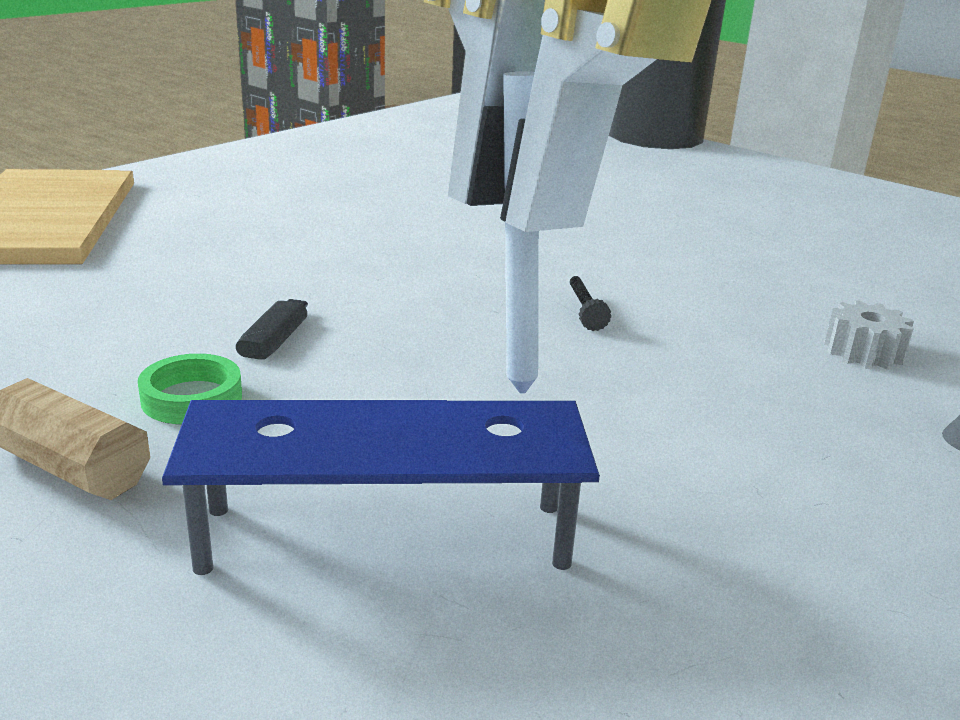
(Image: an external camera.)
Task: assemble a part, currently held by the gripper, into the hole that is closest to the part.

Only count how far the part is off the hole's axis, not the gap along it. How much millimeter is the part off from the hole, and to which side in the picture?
4.0 mm to the right
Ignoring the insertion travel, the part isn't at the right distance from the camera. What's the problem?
It's too far from the camera.
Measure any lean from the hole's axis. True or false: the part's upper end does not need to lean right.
false
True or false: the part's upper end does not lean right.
true
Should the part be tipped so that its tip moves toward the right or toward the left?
Its tip should move toward the left.
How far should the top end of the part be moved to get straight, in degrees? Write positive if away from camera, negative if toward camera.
-4°
